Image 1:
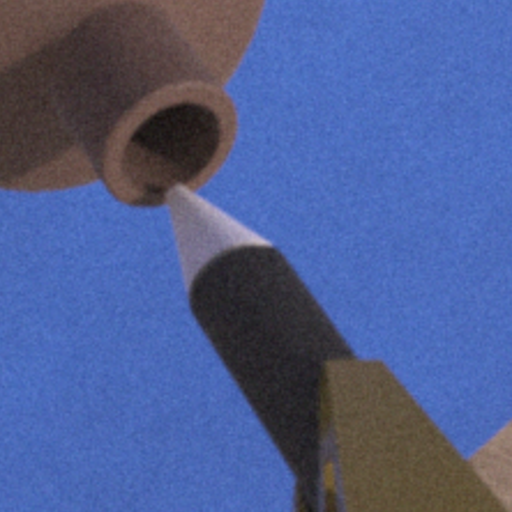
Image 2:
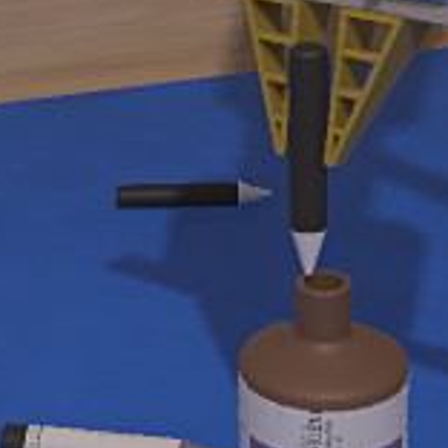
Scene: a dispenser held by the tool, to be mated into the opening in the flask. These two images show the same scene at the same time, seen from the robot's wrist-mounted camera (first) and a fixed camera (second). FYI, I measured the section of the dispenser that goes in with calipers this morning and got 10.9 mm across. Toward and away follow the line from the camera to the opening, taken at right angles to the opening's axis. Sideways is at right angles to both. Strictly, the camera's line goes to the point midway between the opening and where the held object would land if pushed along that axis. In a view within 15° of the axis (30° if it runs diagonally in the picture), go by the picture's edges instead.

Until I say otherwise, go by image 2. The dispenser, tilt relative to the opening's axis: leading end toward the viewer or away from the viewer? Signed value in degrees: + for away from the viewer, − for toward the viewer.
0

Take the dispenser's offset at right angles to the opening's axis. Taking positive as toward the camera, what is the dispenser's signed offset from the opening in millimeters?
-2.4 mm

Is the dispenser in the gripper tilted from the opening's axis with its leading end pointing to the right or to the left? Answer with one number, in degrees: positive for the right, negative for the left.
0
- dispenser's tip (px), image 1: (175, 192)
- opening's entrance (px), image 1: (171, 149)
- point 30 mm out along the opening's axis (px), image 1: (297, 331)
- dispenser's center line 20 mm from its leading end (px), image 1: (253, 309)
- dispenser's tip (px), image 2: (308, 273)
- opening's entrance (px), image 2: (323, 281)
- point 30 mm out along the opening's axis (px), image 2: (323, 190)
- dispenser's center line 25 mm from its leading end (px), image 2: (308, 198)
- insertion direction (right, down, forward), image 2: [0.05, 0.94, 0.33]
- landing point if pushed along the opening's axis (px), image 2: (308, 277)
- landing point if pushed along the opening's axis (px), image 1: (169, 184)

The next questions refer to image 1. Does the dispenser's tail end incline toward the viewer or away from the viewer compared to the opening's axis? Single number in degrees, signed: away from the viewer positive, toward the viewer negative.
0
